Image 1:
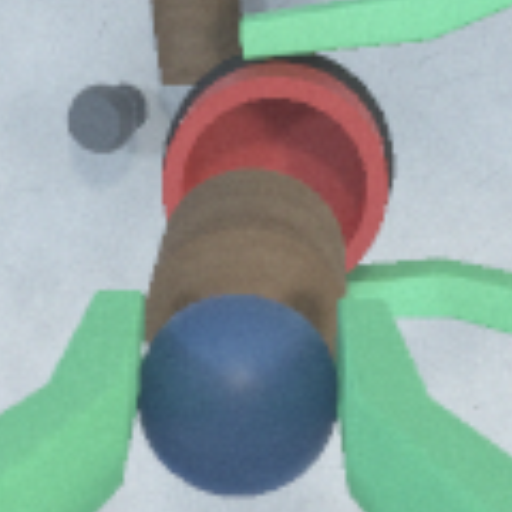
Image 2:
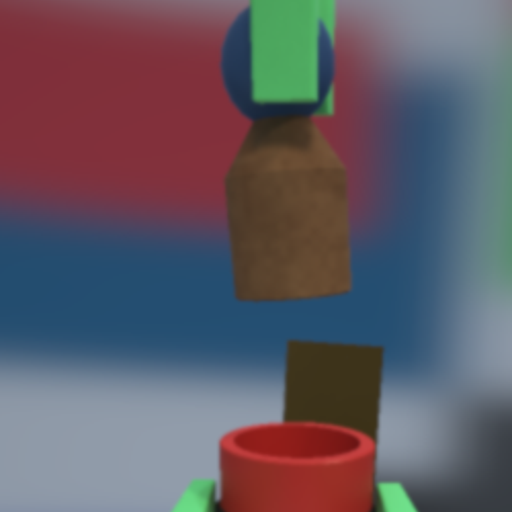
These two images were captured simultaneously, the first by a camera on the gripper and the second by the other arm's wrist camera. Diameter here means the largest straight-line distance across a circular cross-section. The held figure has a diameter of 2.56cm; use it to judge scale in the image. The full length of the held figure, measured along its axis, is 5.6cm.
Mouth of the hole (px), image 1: (274, 190)
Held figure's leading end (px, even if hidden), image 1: (252, 255)
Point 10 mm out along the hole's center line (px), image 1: (271, 205)
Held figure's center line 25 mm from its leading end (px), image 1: (245, 326)
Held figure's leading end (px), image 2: (293, 295)
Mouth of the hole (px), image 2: (297, 440)
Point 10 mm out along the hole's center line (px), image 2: (298, 397)
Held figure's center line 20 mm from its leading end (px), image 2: (286, 197)
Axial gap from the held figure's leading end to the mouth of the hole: 32.4 mm
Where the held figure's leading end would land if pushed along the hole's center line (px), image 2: (290, 438)
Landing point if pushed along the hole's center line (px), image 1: (263, 201)

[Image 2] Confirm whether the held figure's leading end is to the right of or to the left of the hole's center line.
Left

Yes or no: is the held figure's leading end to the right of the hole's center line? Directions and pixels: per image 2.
No

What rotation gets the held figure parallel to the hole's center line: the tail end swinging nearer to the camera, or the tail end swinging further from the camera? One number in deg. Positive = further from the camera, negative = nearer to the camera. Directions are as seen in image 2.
0.2
